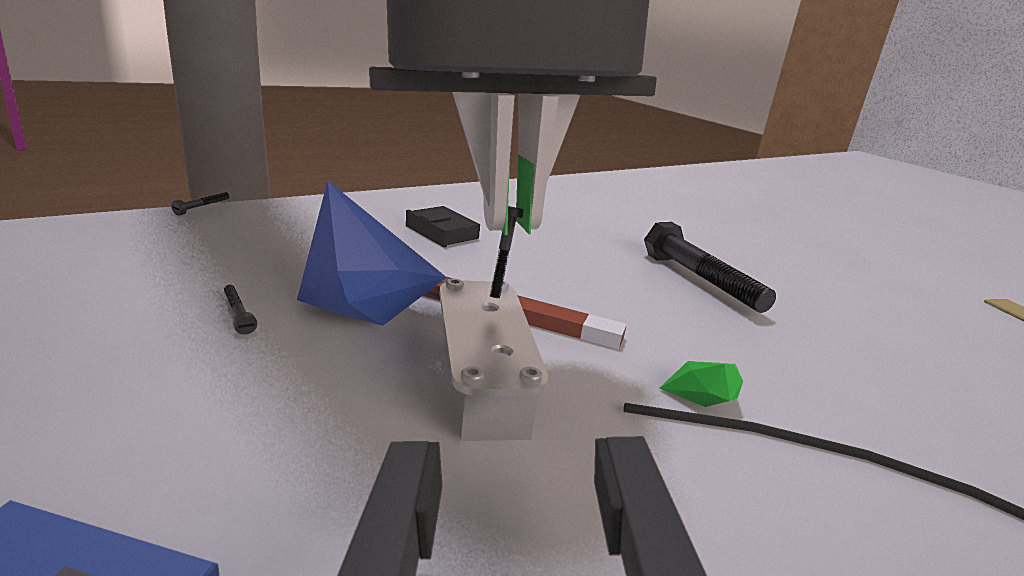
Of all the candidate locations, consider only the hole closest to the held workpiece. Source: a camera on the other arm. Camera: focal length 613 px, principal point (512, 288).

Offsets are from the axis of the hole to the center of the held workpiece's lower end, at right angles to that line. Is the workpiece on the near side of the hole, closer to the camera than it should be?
Yes
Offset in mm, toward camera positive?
4 mm
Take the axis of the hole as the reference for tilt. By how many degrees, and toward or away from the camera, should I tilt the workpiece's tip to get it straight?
17 degrees, away from the camera.
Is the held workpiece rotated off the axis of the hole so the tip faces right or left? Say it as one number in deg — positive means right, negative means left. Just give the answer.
-5
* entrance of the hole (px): (489, 306)
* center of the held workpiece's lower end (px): (494, 297)
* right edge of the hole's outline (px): (497, 307)
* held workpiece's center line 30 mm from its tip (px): (512, 208)
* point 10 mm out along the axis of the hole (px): (492, 280)
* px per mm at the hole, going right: 2.9
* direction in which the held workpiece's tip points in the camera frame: [-0.20, 0.97, 0.13]
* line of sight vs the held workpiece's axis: 81 degrees
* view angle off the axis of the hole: 63 degrees
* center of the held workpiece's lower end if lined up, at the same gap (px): (491, 291)
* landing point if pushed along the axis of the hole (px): (493, 312)
